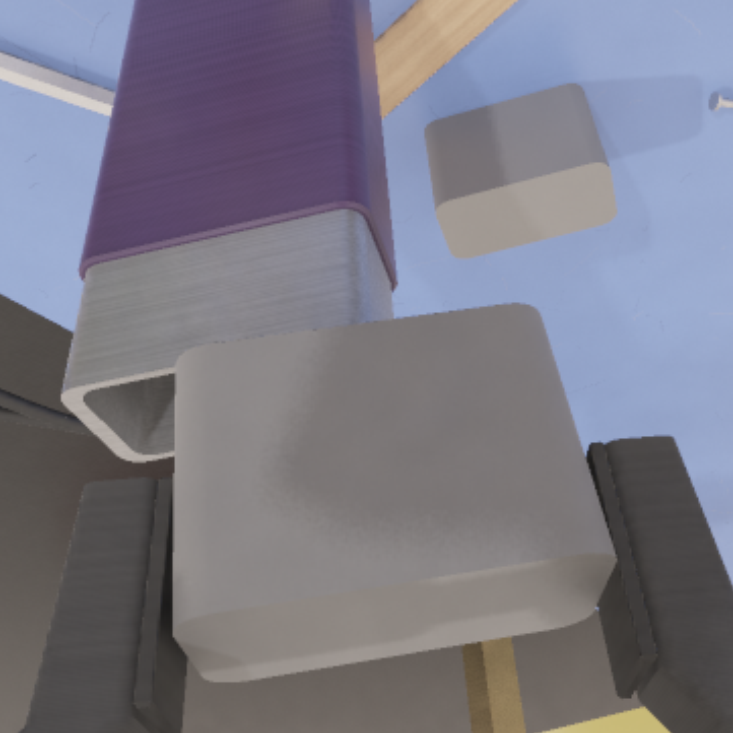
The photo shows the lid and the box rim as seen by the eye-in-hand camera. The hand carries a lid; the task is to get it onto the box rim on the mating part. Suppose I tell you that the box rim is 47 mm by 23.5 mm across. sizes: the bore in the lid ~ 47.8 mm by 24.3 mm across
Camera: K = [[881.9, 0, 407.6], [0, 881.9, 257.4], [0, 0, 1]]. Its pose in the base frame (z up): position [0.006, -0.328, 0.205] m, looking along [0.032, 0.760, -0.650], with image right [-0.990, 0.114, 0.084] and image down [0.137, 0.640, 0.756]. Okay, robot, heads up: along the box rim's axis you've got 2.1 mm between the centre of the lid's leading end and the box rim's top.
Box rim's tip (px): (236, 402)
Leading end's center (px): (364, 375)
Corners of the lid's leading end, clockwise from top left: (168, 347), (544, 297), (526, 398), (206, 444)
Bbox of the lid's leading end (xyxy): [168, 297, 544, 444]
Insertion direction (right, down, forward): [-0.08, -0.76, 0.65]
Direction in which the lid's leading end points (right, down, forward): [-0.16, -0.76, 0.63]
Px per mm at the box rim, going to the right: 6.8
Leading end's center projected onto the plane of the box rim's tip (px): (364, 362)
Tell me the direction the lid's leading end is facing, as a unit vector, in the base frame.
[0.07, -0.03, -1.00]
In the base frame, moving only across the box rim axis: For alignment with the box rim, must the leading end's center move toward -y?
No
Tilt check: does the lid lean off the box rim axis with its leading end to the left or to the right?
Left
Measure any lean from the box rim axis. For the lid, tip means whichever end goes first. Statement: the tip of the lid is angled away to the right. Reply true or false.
false
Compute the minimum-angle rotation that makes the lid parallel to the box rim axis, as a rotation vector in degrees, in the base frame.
[2, 4, 0]
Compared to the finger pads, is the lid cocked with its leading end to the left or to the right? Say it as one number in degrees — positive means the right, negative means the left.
-4
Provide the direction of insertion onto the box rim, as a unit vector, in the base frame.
[0.00, 0.00, -1.00]
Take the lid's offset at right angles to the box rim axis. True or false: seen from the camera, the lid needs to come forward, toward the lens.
False
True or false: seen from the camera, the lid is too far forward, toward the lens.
True
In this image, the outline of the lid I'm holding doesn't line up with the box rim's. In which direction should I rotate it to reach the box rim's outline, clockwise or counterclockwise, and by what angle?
Counterclockwise, 12°.
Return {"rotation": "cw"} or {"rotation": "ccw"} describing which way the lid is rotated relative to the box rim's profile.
{"rotation": "cw"}
